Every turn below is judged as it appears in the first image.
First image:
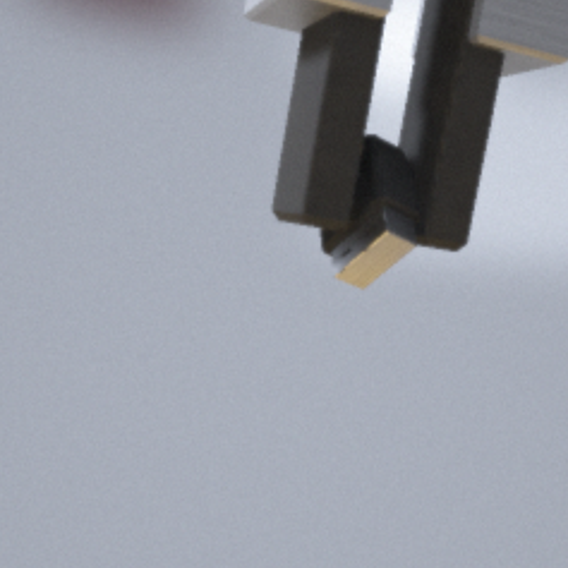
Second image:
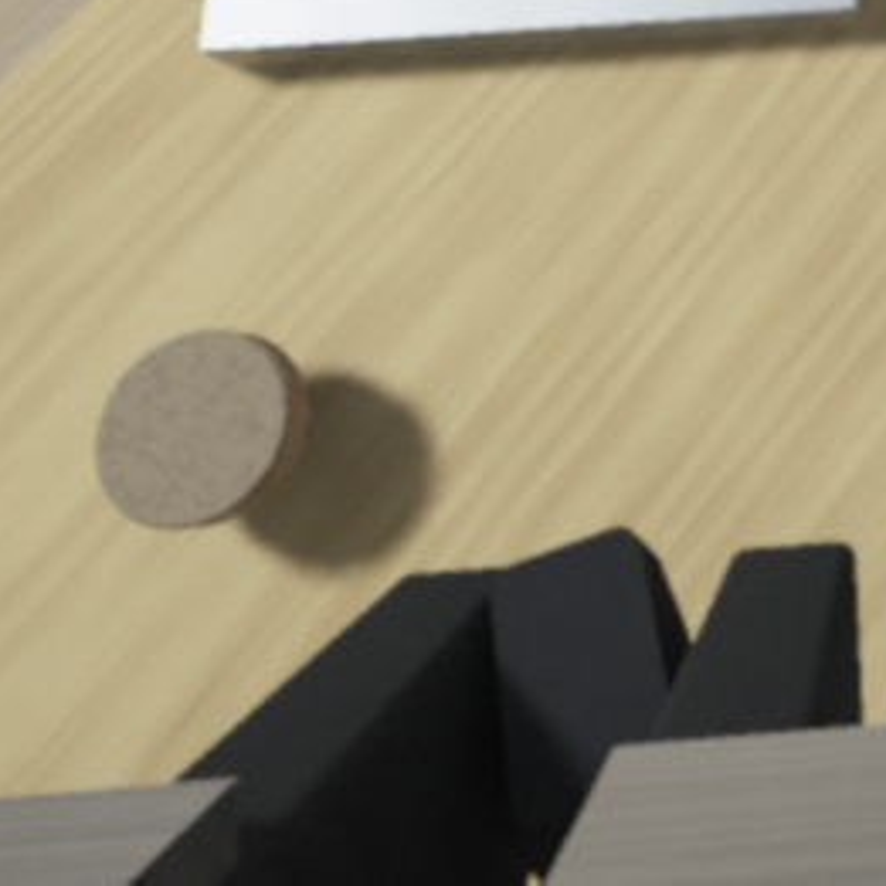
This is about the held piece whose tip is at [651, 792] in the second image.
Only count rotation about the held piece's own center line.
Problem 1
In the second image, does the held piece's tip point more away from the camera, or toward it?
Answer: away

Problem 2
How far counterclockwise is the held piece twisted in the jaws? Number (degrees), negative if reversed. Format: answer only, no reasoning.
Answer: -17.6

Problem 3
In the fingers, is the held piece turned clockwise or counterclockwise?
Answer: clockwise
